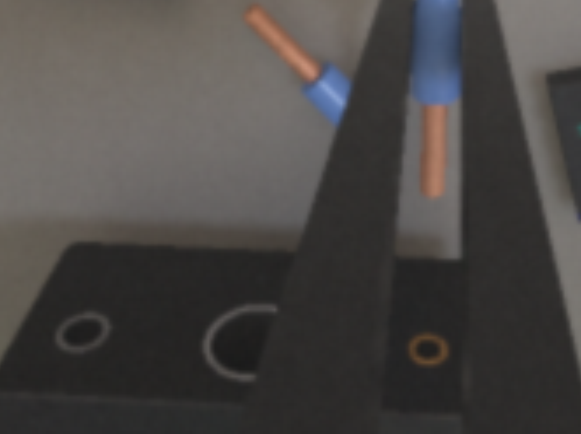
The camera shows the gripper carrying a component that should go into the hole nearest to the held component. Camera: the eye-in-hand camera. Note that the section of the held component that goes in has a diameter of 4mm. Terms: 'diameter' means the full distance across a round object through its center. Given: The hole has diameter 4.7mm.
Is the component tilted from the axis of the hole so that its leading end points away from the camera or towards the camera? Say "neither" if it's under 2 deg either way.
neither
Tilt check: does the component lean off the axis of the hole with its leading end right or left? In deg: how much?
0 deg
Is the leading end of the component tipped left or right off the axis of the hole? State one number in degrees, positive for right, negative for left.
0
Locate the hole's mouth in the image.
(427, 349)
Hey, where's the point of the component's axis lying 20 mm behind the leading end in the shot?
(435, 81)
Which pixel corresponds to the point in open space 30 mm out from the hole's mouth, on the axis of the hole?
(432, 193)
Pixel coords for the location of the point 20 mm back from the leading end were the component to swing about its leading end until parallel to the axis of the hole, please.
(435, 81)
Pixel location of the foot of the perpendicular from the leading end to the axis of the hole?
(432, 195)
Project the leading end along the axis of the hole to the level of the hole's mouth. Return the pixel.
(427, 345)
